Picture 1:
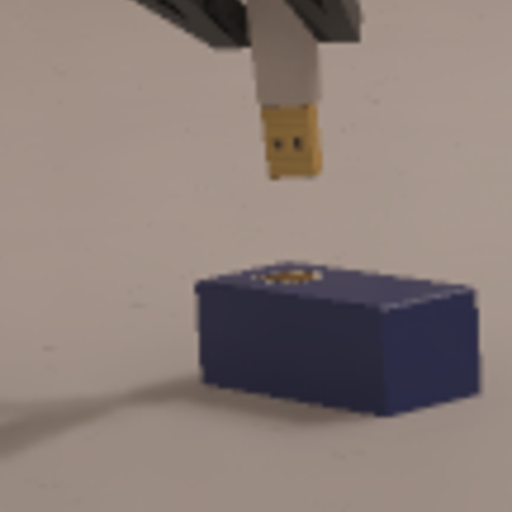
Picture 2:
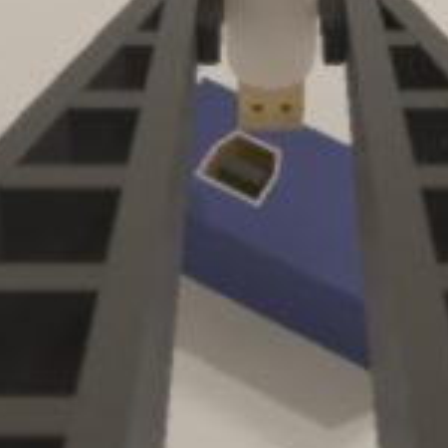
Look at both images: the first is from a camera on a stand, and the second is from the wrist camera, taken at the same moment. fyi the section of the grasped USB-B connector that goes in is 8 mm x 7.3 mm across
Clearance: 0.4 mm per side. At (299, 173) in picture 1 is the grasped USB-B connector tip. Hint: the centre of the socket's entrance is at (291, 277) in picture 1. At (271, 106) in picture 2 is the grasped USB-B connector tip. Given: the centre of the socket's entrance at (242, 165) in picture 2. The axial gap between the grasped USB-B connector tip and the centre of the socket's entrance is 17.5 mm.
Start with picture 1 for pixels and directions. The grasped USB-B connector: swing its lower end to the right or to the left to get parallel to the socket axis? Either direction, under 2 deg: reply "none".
Left

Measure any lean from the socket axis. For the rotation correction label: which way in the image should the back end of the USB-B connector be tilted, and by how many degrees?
Right, 3°

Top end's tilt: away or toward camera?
toward

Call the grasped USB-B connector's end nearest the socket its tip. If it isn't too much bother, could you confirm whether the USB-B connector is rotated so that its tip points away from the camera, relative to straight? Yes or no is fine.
Yes

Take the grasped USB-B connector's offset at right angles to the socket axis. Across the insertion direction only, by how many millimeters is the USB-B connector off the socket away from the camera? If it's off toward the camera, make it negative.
-3.0 mm

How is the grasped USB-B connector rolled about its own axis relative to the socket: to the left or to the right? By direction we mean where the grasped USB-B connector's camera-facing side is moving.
Right

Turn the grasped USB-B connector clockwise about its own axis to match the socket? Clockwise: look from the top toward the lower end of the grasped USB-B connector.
Yes

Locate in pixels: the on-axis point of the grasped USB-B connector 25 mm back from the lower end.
(281, 22)

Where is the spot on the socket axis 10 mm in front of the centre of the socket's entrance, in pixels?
(287, 217)

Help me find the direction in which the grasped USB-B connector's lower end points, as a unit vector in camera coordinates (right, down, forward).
[0.12, 0.98, 0.17]

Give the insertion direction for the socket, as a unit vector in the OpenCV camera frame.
[0.07, 0.99, 0.14]

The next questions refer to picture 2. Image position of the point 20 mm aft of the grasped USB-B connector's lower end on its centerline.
(271, 18)

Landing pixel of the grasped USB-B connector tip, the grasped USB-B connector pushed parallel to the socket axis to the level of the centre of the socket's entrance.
(266, 178)

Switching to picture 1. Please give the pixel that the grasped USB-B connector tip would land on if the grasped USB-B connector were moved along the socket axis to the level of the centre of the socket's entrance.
(305, 279)
